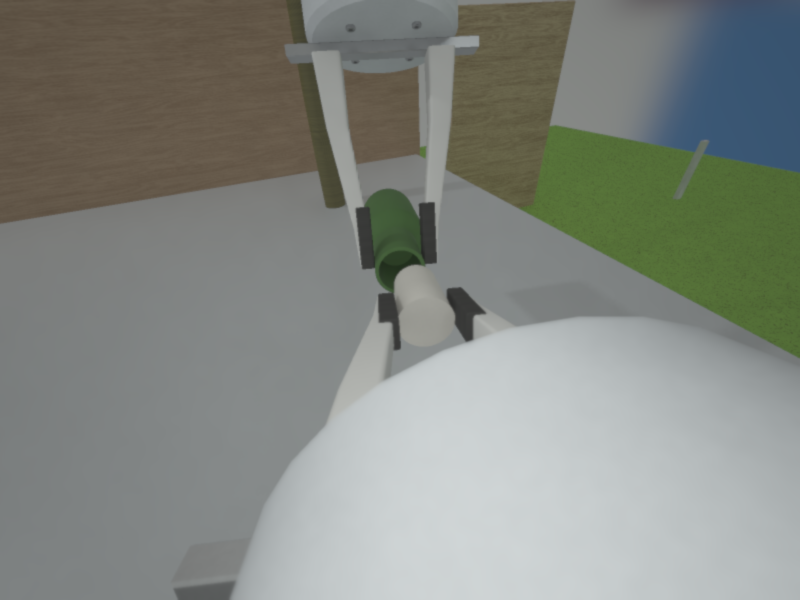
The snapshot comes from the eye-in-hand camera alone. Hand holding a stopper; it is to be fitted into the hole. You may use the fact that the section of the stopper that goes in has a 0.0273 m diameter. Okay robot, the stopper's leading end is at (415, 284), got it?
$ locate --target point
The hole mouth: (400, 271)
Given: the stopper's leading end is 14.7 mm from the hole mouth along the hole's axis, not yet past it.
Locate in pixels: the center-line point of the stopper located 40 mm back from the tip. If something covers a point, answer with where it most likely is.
(425, 320)
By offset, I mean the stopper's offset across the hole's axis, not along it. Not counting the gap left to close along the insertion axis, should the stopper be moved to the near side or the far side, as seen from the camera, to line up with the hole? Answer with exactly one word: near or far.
near
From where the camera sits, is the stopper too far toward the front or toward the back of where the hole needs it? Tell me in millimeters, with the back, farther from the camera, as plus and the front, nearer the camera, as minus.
+4.5 mm
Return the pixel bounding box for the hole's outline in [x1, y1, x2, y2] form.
[378, 250, 422, 290]
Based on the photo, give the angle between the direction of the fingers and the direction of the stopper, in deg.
11 degrees
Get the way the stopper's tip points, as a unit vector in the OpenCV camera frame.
[-0.09, -0.49, 0.87]
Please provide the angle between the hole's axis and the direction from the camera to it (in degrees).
24 degrees
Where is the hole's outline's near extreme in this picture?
(395, 251)
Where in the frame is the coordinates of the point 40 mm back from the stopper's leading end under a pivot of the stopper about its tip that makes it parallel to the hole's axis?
(425, 320)
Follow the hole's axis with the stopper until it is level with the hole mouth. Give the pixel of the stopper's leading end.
(412, 274)
